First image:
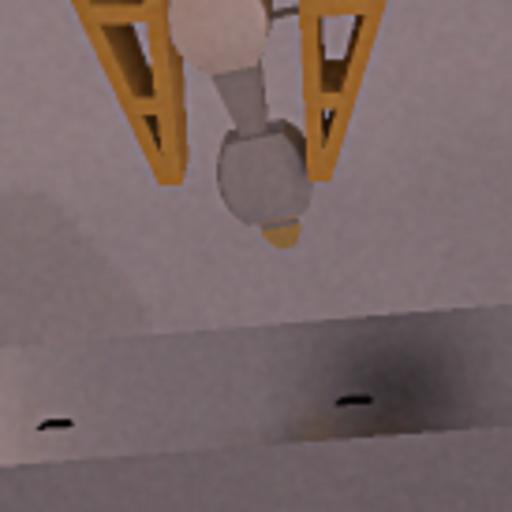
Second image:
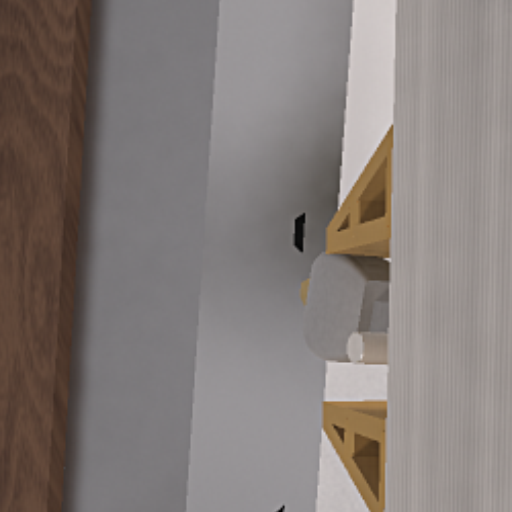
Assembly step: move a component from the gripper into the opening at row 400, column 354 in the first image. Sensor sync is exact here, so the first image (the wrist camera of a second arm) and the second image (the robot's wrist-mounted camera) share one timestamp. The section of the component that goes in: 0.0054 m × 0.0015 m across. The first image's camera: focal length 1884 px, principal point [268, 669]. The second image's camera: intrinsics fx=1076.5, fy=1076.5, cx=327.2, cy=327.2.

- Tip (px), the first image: [287, 246]
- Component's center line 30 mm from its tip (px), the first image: [228, 38]
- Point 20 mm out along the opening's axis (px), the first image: [337, 291]
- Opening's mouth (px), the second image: [299, 232]
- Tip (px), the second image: [302, 289]
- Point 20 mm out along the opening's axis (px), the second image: [403, 237]
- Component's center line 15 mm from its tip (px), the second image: [367, 314]
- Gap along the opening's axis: 16.6 mm
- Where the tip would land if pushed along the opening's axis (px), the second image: [219, 280]
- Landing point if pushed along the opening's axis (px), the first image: [303, 336]

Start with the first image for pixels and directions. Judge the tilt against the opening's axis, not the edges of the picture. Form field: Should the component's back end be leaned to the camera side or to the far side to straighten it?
The back end should be leaned 14° to the camera side.

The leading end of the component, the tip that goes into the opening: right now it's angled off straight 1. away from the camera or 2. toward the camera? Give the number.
2

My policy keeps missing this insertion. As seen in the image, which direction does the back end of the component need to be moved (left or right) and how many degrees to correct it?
Right, 6 degrees

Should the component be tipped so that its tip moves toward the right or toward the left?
Its tip should move toward the left.

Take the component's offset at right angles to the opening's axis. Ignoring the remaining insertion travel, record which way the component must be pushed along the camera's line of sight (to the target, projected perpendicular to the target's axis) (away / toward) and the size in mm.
Toward, 14.7 mm

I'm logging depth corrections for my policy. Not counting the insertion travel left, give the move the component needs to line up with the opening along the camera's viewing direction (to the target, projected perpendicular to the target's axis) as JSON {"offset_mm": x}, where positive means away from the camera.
{"offset_mm": -14.7}

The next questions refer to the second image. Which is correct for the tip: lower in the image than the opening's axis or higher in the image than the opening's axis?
Lower

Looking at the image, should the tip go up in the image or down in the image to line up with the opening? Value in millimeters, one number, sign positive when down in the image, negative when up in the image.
-7.4
